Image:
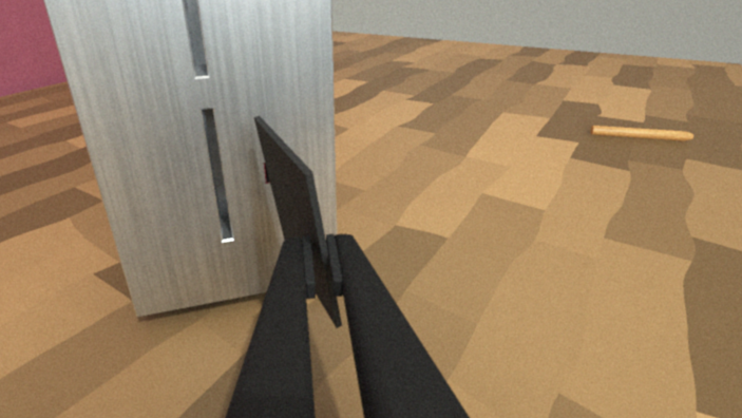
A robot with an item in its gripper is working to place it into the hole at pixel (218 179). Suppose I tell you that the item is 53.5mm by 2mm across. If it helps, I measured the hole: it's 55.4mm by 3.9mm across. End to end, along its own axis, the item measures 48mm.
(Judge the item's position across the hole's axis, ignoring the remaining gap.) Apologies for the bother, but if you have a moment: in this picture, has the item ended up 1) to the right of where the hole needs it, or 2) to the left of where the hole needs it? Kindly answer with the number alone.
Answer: 1
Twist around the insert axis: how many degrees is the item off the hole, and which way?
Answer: 7°, counterclockwise
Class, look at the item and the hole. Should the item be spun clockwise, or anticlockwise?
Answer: clockwise
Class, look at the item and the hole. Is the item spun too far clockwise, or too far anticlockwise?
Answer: anticlockwise
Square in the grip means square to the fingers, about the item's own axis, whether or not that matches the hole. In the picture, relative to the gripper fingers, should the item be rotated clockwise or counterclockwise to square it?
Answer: It should be rotated clockwise.
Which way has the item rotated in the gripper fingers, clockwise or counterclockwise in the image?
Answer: Counterclockwise
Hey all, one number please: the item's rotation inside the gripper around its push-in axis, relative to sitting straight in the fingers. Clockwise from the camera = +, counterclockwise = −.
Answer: -8°
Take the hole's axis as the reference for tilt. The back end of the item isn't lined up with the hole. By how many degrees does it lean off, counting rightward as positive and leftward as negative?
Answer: +9°
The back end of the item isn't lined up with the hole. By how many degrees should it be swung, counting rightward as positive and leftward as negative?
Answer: -9°
